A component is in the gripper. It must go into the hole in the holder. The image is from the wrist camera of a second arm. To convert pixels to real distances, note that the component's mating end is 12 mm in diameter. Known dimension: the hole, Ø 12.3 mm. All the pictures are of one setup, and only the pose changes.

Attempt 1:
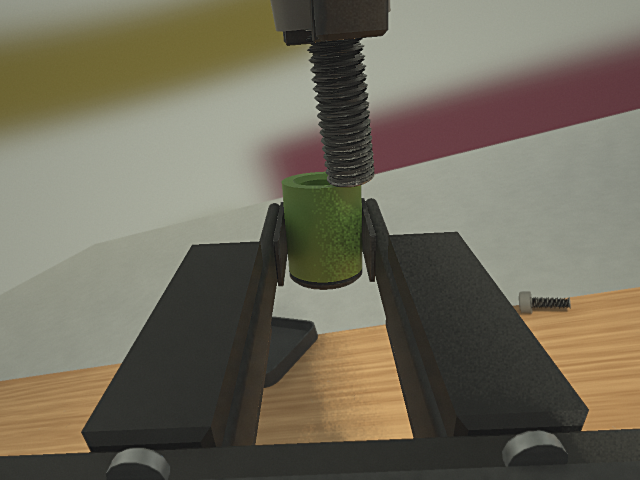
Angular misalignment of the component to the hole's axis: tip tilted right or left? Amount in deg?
5.5 degrees right

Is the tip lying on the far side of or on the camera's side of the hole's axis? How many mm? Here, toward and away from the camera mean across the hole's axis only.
6.5 mm to the camera's side

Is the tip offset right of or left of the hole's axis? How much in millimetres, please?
7.4 mm right

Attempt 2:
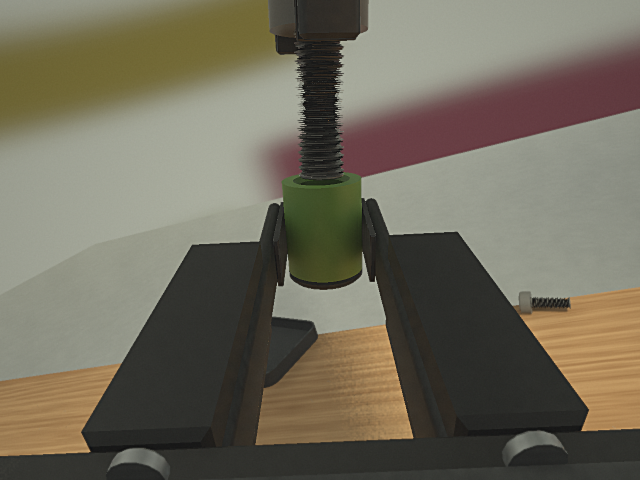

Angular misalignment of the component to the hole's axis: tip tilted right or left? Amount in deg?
1.8 degrees left

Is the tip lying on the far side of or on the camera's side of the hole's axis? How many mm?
0.0 mm

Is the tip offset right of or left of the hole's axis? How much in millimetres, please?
0.0 mm

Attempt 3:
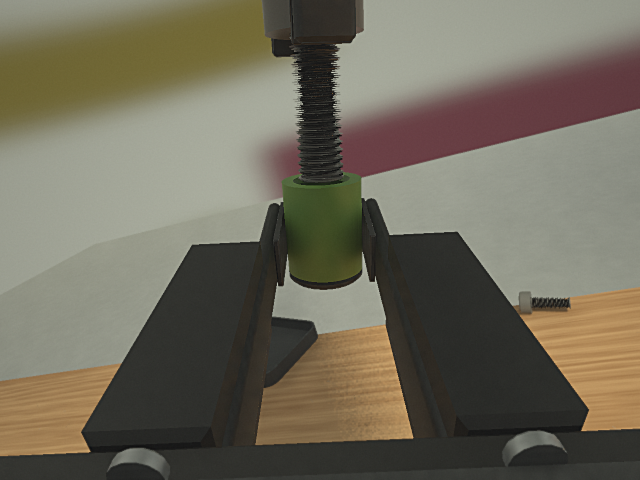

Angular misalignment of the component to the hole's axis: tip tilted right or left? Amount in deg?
0.0 degrees

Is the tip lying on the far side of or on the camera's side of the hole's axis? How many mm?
0.0 mm

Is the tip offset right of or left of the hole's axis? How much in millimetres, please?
0.0 mm

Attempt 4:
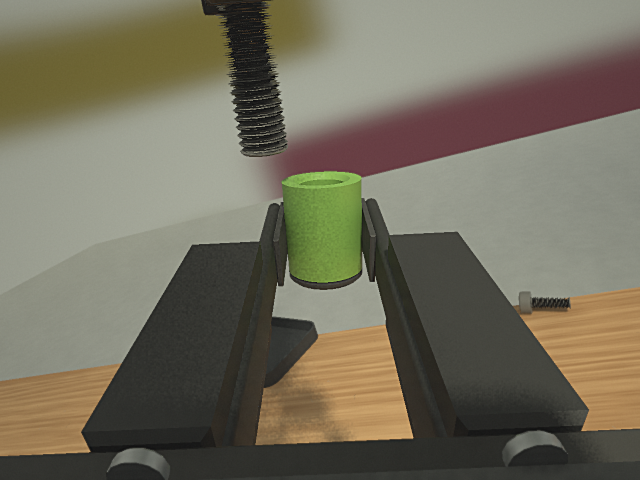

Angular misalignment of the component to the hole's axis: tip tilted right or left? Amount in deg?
2.7 degrees right

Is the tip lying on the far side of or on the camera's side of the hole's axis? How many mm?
2.8 mm to the camera's side

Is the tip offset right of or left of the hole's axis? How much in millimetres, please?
13.7 mm left

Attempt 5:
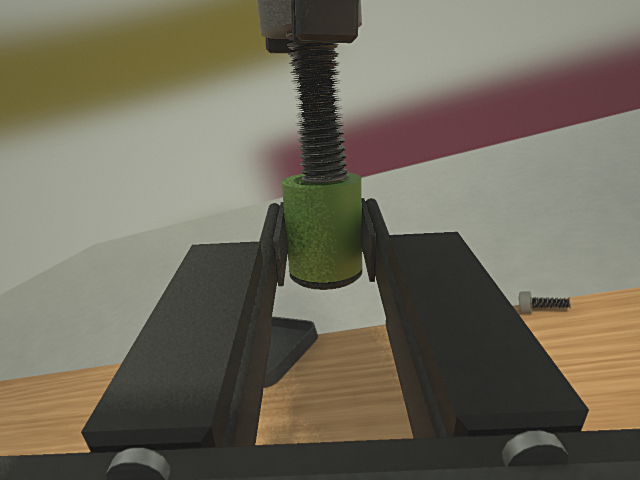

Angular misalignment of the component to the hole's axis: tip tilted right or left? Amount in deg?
2.5 degrees right

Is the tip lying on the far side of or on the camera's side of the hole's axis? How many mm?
2.5 mm to the camera's side

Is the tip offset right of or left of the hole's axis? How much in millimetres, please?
0.9 mm right

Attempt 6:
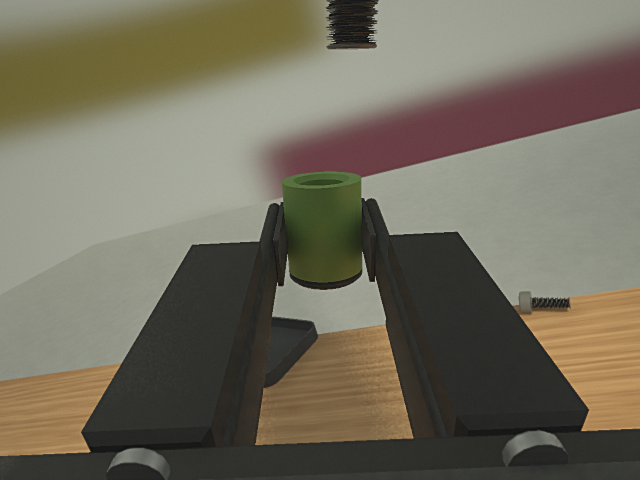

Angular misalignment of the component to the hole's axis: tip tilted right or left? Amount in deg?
1.6 degrees left

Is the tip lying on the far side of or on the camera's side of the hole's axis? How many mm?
1.4 mm to the camera's side

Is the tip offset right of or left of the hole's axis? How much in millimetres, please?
8.5 mm right

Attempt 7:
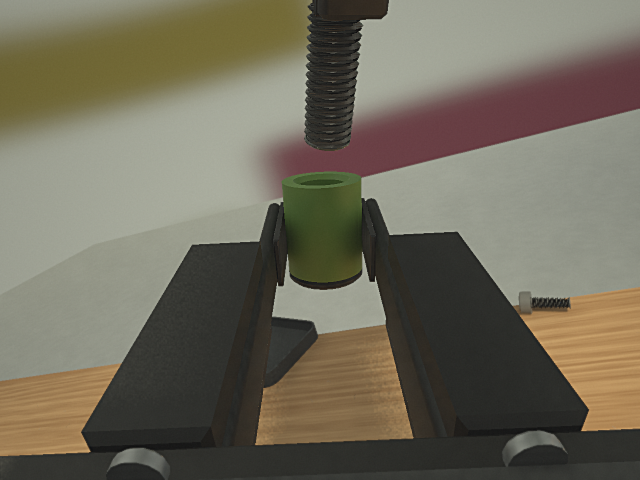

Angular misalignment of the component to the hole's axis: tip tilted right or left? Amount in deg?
5.6 degrees left

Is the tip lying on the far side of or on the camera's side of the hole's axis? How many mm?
0.2 mm to the far side

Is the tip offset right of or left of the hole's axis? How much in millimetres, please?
2.0 mm right

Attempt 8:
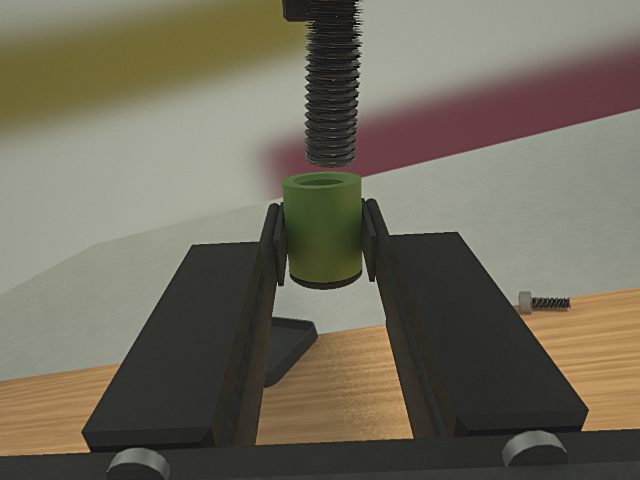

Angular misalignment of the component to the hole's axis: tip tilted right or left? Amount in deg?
4.1 degrees left

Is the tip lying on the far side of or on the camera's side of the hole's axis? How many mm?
8.8 mm to the camera's side

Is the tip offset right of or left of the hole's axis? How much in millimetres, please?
2.2 mm right
